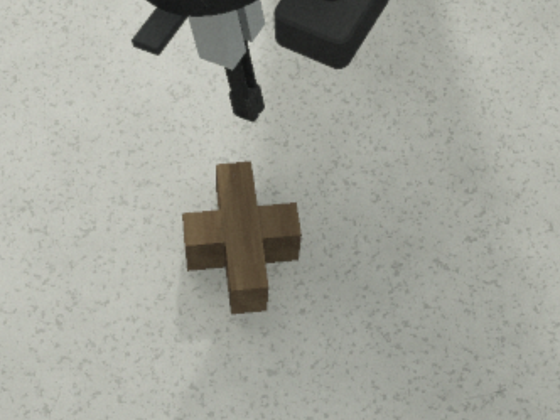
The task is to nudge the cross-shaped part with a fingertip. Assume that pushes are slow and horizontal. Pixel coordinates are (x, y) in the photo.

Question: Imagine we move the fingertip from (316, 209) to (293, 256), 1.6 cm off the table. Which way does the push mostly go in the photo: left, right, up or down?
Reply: down

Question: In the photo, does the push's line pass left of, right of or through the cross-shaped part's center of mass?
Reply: Right of it

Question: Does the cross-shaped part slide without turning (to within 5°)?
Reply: No
